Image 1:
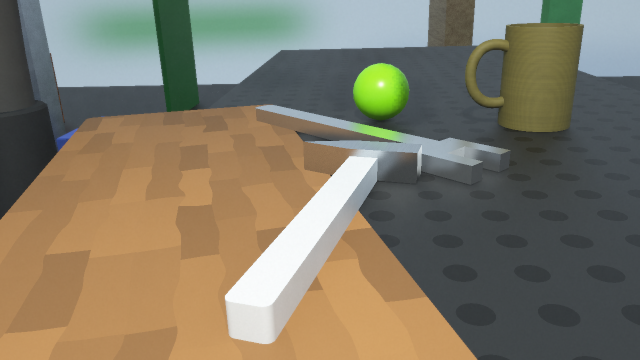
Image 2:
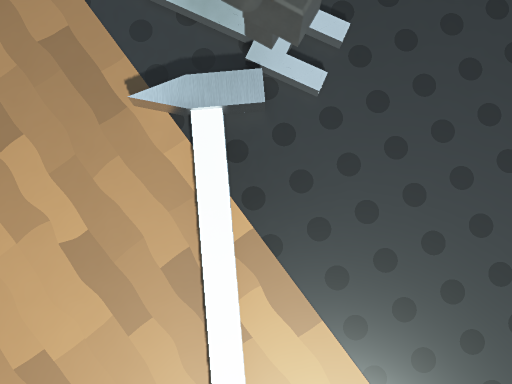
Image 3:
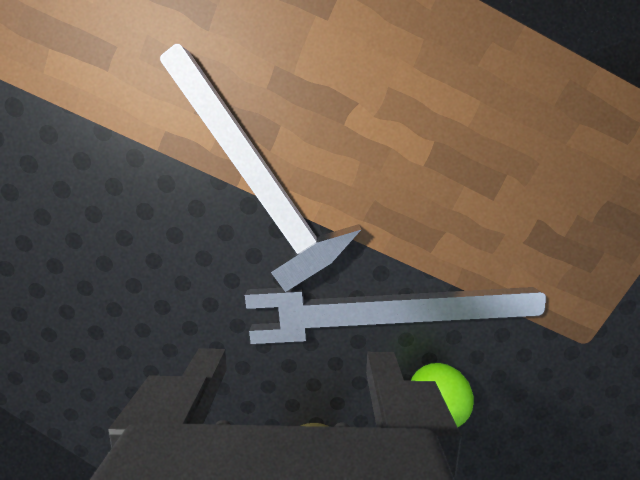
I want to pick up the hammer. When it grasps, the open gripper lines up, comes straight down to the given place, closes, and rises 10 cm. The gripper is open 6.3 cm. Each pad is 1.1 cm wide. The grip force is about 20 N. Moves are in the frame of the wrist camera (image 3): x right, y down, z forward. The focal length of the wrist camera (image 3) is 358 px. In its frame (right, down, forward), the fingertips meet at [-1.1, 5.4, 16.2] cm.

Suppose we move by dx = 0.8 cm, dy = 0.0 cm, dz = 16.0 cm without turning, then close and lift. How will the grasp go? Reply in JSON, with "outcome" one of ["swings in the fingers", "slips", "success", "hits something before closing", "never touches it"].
{"outcome": "never touches it"}

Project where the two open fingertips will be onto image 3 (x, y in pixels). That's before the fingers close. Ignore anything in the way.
[282, 298] and [352, 300]

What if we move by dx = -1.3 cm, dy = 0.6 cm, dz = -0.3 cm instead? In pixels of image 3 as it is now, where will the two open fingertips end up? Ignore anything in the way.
[196, 374] and [338, 377]

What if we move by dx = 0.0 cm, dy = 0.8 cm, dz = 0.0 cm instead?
[227, 374] and [366, 377]
